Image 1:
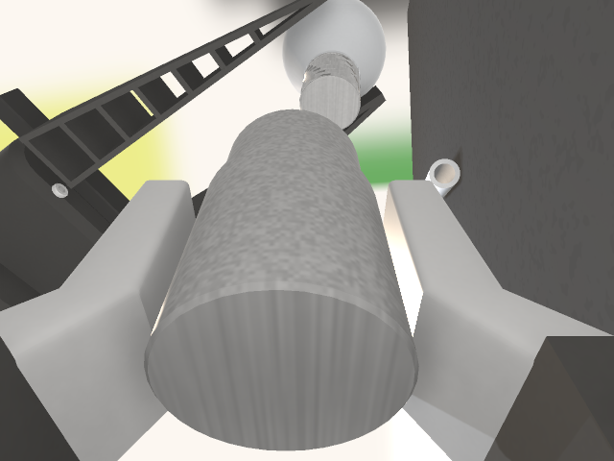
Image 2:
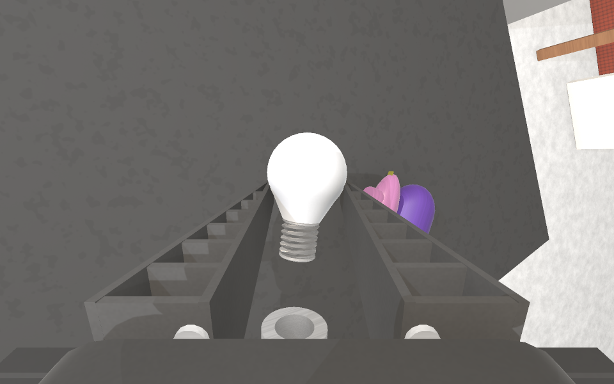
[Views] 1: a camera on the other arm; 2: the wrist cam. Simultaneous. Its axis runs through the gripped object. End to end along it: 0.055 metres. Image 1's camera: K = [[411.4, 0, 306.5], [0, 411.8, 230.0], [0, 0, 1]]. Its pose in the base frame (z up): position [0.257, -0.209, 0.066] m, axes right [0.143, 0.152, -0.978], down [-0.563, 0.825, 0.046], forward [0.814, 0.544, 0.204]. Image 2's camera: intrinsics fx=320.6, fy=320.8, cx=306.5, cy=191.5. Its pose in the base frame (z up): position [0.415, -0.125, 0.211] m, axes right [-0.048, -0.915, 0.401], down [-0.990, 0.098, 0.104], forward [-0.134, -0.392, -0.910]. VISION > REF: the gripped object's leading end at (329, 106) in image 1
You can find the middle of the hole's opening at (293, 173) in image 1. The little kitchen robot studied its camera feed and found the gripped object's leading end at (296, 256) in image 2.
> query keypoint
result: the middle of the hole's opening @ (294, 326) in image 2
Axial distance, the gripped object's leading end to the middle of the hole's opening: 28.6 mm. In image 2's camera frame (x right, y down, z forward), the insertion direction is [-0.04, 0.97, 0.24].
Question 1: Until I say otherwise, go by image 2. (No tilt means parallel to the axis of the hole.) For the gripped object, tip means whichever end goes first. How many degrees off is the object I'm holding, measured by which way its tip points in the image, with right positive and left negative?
-5°
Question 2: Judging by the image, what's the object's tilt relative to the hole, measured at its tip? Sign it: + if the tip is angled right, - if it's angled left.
-5°
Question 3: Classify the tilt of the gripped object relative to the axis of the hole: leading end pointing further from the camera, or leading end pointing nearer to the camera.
nearer
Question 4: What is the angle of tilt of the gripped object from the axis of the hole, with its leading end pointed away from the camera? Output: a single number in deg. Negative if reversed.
-8
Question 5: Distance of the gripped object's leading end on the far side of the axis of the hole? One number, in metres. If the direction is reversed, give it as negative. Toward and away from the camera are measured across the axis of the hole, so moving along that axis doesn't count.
0.011
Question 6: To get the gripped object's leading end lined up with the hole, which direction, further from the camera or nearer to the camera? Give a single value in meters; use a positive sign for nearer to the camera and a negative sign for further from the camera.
0.011
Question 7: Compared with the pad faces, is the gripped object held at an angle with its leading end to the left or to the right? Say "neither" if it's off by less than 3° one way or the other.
left
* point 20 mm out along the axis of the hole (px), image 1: (295, 137)
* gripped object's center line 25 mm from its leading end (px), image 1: (332, 68)
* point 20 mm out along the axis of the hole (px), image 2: (296, 285)
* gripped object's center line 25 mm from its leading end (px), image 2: (303, 201)
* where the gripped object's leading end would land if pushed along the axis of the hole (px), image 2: (294, 311)
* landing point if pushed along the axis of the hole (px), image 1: (335, 151)
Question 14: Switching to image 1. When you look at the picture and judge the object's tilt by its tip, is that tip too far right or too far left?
The tip is too far left.
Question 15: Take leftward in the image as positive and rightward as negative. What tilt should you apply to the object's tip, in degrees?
-5°
